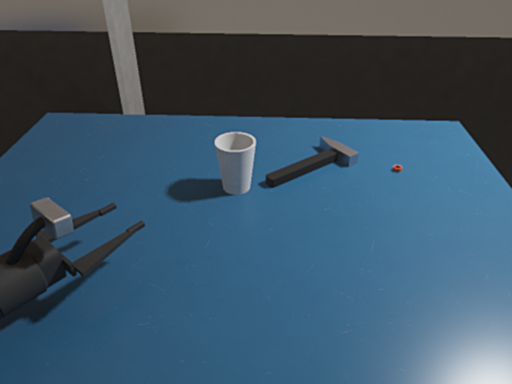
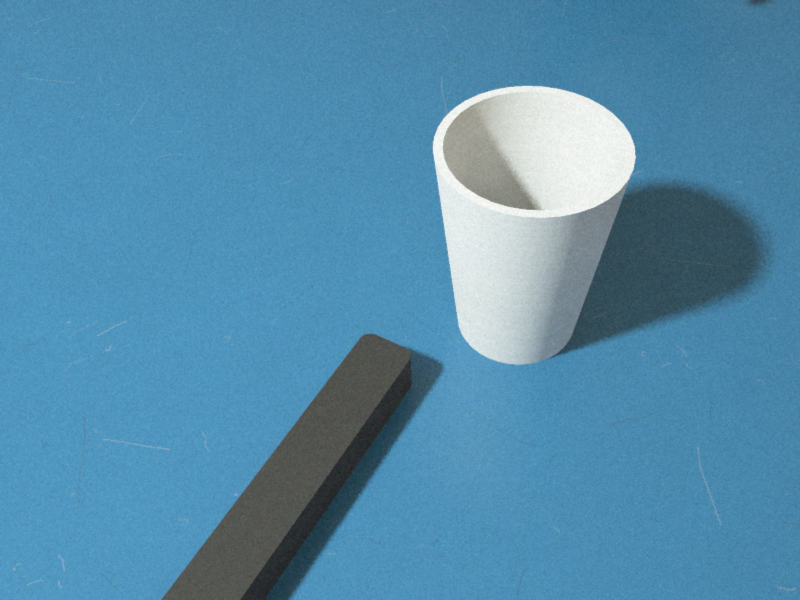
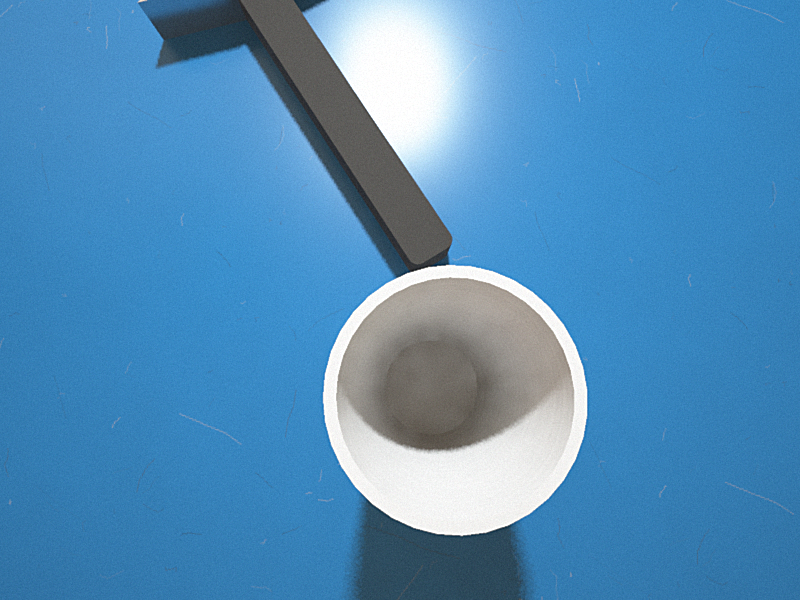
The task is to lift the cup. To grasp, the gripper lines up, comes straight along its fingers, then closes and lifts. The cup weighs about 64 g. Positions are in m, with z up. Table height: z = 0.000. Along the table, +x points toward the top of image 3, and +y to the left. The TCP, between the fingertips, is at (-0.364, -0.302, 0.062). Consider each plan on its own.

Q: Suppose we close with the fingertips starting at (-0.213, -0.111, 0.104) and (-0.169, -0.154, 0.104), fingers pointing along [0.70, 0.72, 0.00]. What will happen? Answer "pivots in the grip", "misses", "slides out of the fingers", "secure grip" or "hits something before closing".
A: misses

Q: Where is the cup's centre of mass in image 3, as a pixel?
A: (439, 389)

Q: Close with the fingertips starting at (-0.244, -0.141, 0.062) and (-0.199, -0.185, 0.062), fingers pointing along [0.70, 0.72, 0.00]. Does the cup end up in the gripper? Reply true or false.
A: false

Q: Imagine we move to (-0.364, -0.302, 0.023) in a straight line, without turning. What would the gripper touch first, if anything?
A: The table

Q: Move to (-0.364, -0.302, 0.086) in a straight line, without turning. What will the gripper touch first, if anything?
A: Nothing
